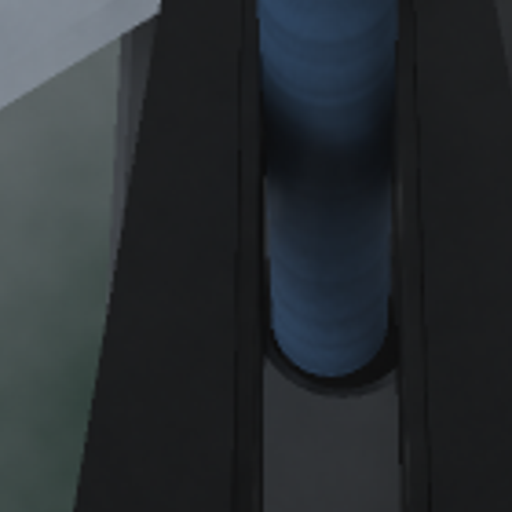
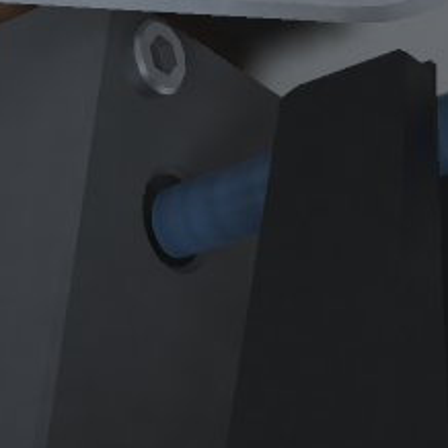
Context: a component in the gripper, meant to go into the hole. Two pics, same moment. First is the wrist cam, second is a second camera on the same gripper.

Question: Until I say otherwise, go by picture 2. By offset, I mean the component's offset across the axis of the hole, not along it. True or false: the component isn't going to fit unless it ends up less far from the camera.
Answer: False
